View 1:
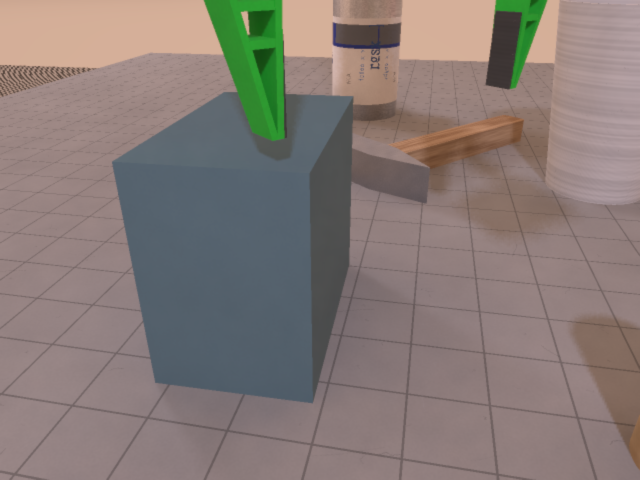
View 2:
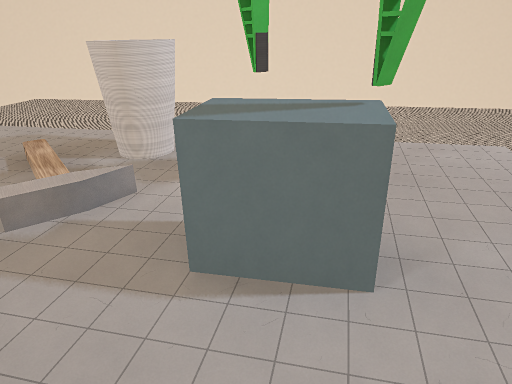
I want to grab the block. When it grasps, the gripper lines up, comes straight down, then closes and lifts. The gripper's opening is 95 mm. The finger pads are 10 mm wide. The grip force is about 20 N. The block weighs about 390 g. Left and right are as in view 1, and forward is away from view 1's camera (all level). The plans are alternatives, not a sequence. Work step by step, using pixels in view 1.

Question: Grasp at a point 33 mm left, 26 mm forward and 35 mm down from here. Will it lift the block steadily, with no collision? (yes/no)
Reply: Open fingertips: [189, 213] and [391, 156]
Their height above the table: 56 mm
Way in: a finger hits the block at [172, 136].
Answer: no

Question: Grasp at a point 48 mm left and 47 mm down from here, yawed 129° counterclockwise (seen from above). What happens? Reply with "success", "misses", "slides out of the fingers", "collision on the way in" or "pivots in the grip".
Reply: Open fingertips: [139, 228] and [393, 256]
Their height above the table: 43 mm
Way in: clear.
The fingers overlap it by 38 mm from their tips.
Width at the pads: 57 mm
Once gripped, the pads press on it about 5° from head-on.
Weight: about 390 g
Center of mass: [262, 227], 16 mm horizontally from the middle of where it's gripped
The pads can hold that.
Answer: success

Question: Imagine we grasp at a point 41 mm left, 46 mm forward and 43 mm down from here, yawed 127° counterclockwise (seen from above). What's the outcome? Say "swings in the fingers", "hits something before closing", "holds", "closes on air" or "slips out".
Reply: Open fingertips: [184, 174] and [396, 194]
Their height above the table: 47 mm
Way in: clear.
The fingers overlap it by 34 mm from their tips.
Width at the pads: 56 mm
Once gripped, the pads press on it head-on.
Weight: about 390 g
Center of mass: [262, 227], 31 mm horizontally from the middle of where it's gripped
The pads can hold that.
Answer: holds
